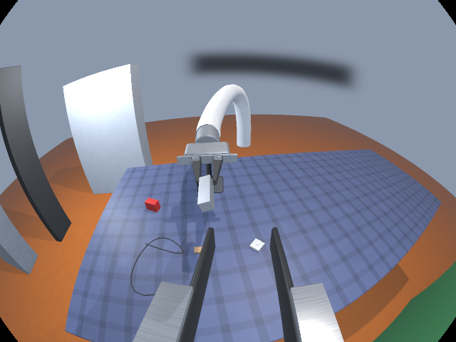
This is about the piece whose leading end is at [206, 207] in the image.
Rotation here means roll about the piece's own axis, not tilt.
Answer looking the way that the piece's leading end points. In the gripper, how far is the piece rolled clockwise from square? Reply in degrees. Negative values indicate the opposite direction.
17.0
